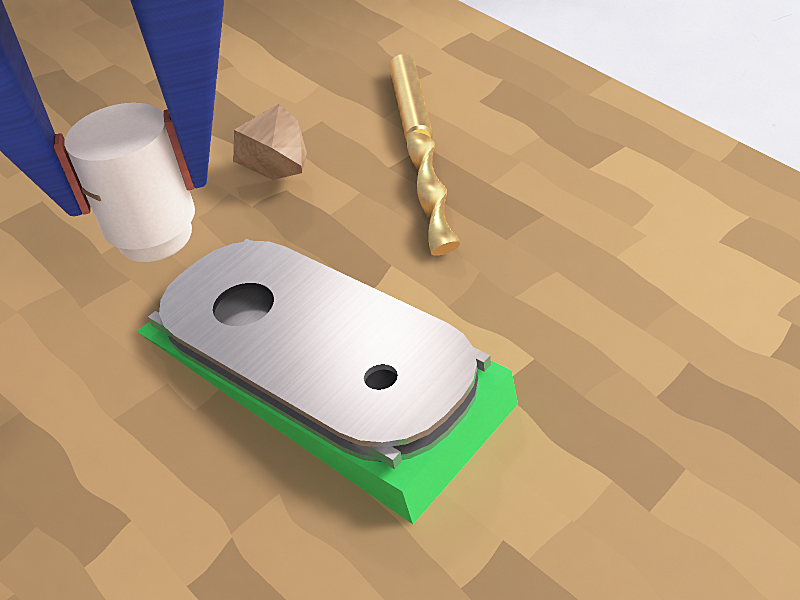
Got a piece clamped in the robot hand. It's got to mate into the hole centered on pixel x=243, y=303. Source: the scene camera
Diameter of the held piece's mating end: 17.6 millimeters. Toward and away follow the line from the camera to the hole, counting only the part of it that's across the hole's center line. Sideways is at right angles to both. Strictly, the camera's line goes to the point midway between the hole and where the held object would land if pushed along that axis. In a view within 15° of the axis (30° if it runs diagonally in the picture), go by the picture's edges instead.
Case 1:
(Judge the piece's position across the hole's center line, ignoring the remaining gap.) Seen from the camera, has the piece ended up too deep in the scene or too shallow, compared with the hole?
Too shallow
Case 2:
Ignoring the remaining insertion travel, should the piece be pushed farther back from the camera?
Yes.
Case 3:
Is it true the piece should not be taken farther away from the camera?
No
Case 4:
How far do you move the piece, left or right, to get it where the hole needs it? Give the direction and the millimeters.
15.6 mm right
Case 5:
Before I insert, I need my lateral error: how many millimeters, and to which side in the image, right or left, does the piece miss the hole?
15.6 mm, left
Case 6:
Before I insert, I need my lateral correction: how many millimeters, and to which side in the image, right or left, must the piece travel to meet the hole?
15.6 mm, right
